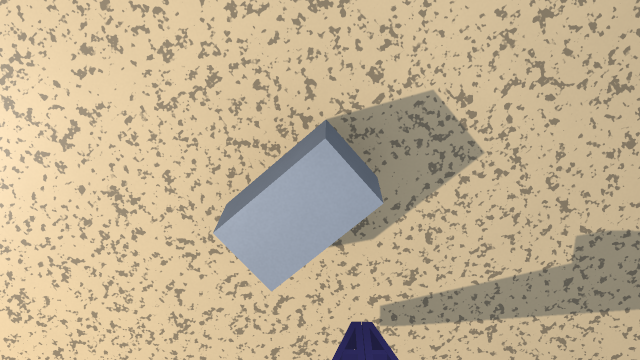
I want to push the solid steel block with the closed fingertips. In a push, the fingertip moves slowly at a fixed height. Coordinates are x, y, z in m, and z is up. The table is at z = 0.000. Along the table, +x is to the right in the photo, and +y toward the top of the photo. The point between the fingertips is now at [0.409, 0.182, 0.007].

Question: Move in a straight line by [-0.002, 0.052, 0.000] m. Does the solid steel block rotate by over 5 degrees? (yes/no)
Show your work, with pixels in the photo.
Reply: The push goes from [361, 332] to [360, 176].
In the photo, it goes mostly up.
The center of mass is at [299, 203]. Projected to the push's height, it's at [300, 198].
The push's line passes right of the center of mass.
Pushing up, right of the center of mass, turns it counterclockwise.
Answer: yes
